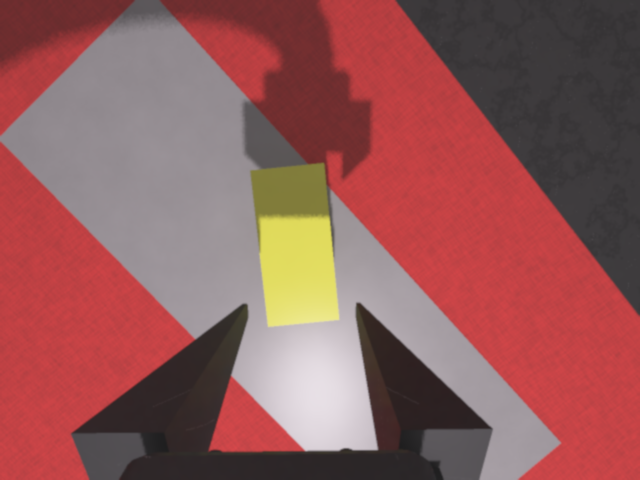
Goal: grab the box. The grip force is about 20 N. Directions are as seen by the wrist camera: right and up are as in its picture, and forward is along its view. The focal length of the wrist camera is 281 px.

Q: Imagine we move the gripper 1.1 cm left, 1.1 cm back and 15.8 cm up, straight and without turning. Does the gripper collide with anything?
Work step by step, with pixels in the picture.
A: Path of the gripper's tip: [301, 309] to [281, 33]
Height above the table: 13.3 cm to 13.3 cm
Nothing is in the way.
Answer: No.
